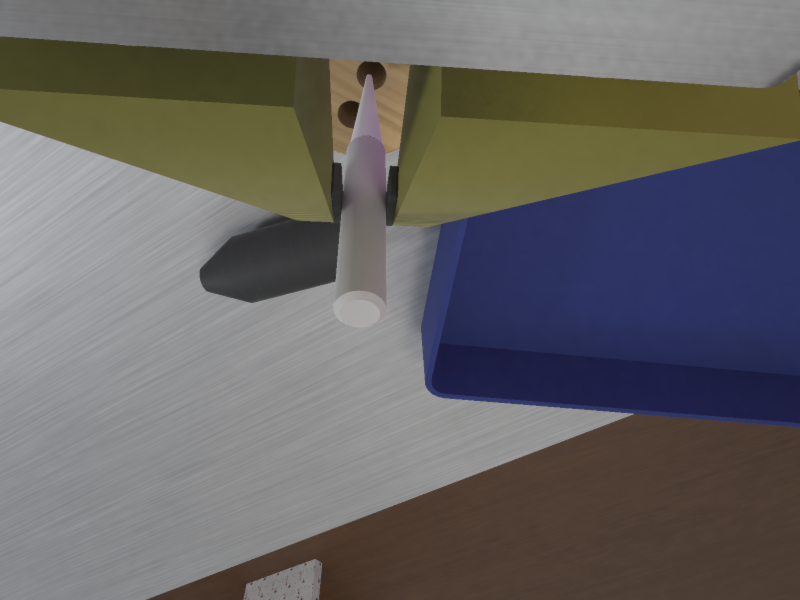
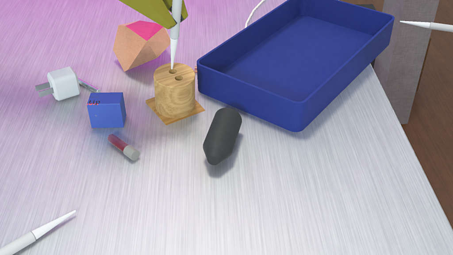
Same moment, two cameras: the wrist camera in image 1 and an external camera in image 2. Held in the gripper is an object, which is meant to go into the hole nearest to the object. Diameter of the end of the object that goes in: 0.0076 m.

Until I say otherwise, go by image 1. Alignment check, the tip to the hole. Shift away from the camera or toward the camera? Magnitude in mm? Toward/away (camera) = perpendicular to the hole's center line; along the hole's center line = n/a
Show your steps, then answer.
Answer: Image 1: tip at [369, 77], hole at [371, 75]
Image 2: tip at [171, 68], hole at [172, 71]
Let g be the gap along the axis, d the offset away from image 1's camera, and s the offset to the right in image 1
s ≈ -0.5 mm
In image 1 it looks 0.6 mm out along the axis: 0.34 g + 0.94 d = 0.6
In image 2 it looks 2.6 mm out along the axis: 0.81 g - 0.43 d + 0.41 s = 2.6
Solving: g = 3.2 mm, d = -0.5 mm
Final answer: Away, 0.5 mm
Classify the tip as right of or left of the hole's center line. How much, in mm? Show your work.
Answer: Tip at [369, 77], hole at [371, 75]
Gap along the axis ≈ 3.2 mm
Pushed straight in, it lands at [369, 72]
Its miss has a component of 1.9 px left
Scale that way ≈ 3.75 px/mm
Offset = 1.9 / 3.75 = 0.5 mm
Final answer: Left, 0.5 mm
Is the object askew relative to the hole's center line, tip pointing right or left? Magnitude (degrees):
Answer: Left, 3°
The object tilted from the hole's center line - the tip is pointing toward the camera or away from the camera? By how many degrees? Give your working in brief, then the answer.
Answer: Tip at [369, 77]
50 mm back along its center line: [364, 186]
If it were straight, that would be at [352, 168]
The difference has a component of 15.9 px away from the camera
At about 4.42 px/mm, that's 15.9 / 4.42 = 3.6 mm
Its tail end leans asin(3.6 / 50) = 4° that way, so its tip points toward the camera
Final answer: Toward, 4°
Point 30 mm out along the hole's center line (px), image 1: [363, 122]
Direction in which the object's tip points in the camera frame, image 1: [-0.02, -0.71, 0.70]
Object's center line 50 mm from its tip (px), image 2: [175, 25]
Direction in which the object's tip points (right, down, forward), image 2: [-0.13, 0.73, 0.67]
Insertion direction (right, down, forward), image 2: [-0.04, 0.74, 0.67]
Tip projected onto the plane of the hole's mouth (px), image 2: [171, 71]
